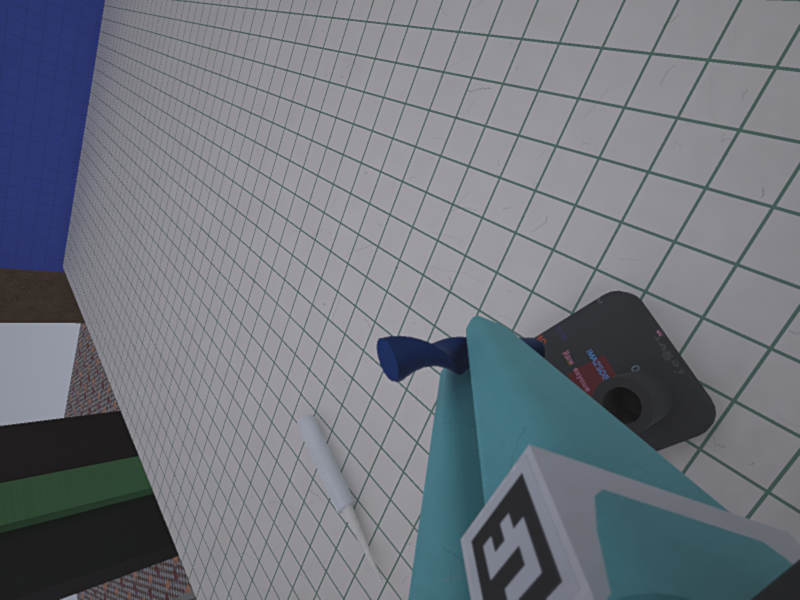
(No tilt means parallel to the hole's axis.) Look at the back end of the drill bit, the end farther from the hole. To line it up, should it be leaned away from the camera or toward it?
Away
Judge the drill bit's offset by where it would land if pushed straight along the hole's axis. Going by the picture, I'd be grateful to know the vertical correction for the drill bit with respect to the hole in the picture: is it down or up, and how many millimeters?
Down, 23 mm
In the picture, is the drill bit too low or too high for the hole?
It's too high in the picture.
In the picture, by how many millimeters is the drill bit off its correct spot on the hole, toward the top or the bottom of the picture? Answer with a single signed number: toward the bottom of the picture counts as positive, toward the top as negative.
-23 mm
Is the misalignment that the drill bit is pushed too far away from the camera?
Yes
